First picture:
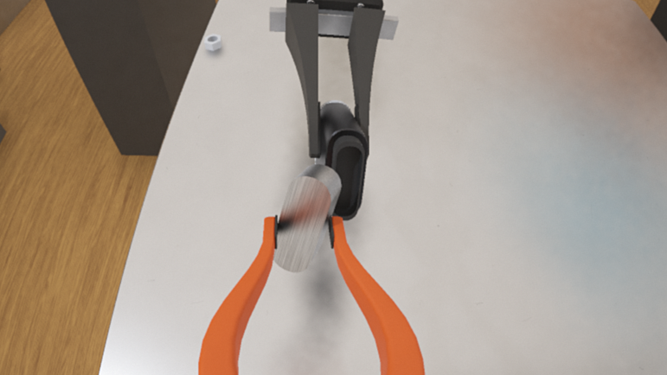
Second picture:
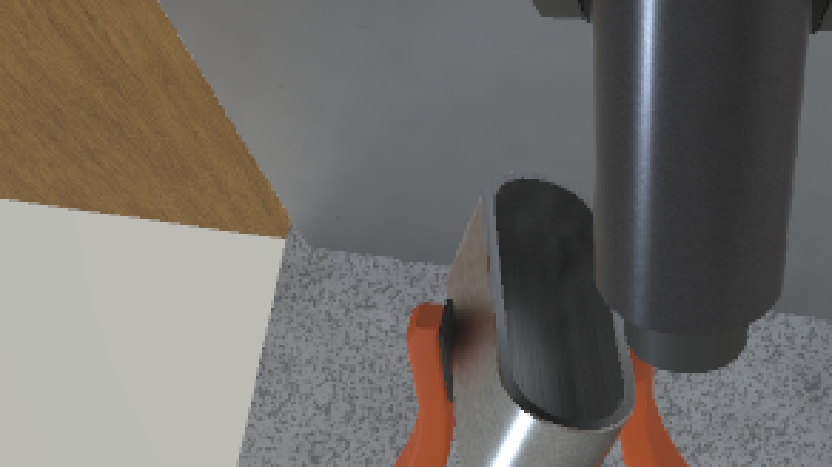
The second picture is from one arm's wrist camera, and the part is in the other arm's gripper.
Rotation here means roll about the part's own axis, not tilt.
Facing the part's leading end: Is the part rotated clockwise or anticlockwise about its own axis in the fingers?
anticlockwise
